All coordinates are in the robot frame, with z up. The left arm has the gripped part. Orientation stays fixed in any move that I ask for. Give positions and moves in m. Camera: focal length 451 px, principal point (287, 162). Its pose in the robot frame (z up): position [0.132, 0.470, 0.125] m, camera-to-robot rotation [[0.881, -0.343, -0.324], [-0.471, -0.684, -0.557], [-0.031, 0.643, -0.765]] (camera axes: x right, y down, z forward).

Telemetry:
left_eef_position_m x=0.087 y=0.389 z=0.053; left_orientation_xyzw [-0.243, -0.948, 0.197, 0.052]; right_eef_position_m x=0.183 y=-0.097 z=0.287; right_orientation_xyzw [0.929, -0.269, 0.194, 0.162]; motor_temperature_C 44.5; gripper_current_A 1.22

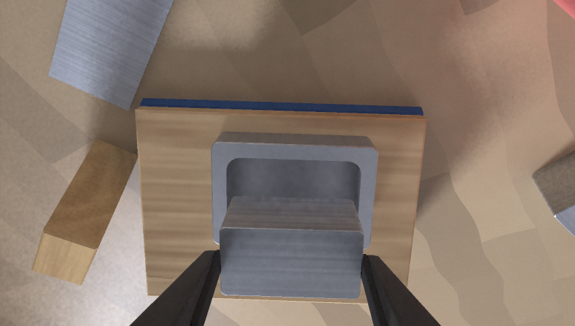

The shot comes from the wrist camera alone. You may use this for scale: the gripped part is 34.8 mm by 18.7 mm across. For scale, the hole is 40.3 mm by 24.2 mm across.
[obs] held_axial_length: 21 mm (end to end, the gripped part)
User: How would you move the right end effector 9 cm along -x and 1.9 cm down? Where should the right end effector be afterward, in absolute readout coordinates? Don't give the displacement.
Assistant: x=0.093 y=-0.097 z=0.268
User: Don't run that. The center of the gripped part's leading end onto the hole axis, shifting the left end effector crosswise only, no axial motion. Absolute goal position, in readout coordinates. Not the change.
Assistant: x=0.090 y=0.394 z=0.051
